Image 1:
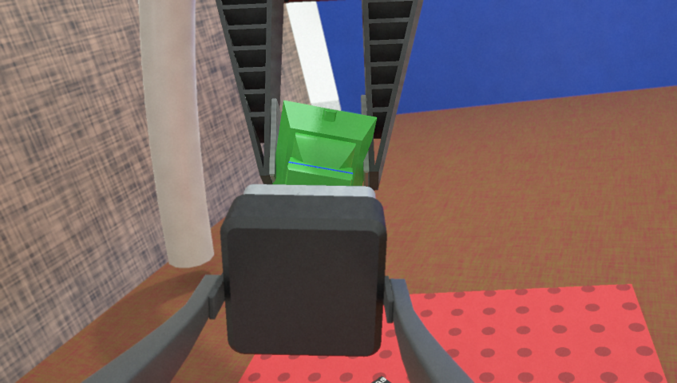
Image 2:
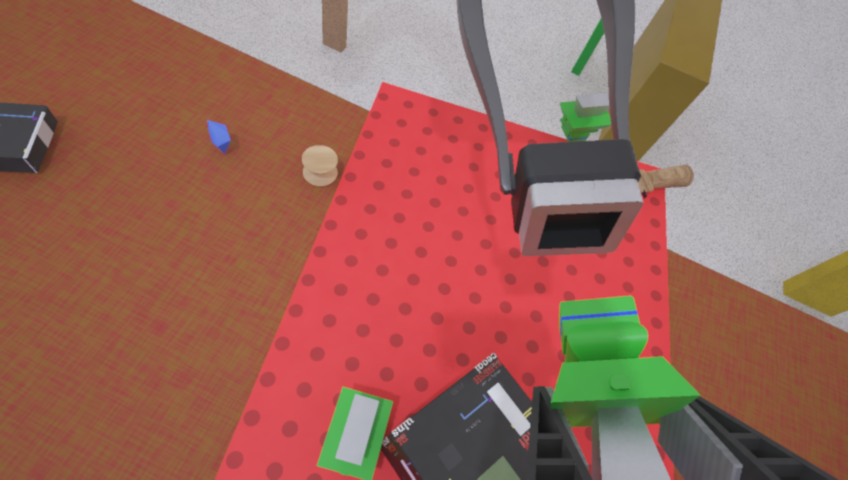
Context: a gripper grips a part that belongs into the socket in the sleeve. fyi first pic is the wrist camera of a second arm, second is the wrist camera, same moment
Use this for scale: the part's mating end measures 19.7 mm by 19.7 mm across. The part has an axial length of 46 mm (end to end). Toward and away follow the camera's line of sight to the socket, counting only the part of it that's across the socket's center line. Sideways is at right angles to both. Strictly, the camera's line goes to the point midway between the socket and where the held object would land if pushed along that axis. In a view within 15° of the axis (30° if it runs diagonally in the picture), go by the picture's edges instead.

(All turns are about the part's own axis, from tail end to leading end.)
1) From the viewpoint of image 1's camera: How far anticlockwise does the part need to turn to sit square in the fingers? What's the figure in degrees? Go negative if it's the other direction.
+13
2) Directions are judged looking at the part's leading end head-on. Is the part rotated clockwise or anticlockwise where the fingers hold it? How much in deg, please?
clockwise, 13 degrees
